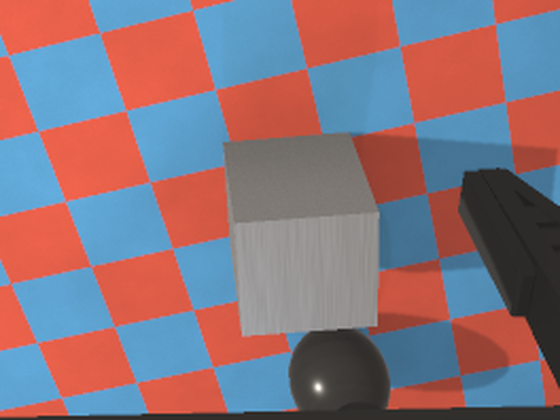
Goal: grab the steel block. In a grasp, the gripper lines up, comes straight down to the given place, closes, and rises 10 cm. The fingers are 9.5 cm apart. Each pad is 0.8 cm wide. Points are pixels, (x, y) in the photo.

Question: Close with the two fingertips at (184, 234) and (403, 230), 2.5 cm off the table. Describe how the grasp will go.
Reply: It's held firmly, and lifts cleanly.
